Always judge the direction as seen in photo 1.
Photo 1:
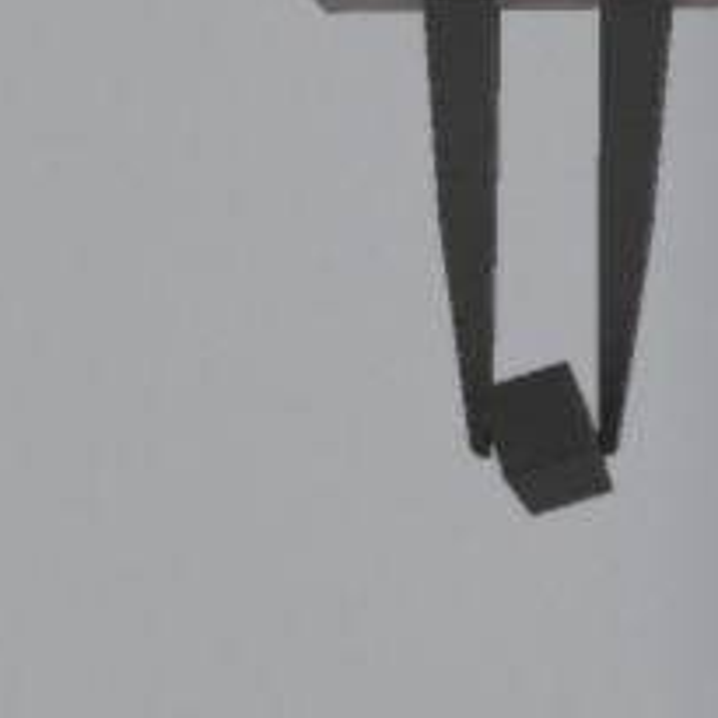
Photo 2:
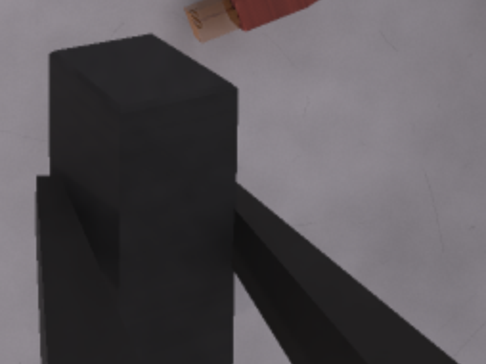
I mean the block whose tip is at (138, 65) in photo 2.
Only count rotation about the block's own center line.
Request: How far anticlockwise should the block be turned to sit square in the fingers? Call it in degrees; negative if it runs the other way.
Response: -17.9
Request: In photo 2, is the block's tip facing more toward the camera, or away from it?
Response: toward
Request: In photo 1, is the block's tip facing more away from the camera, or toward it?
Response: toward
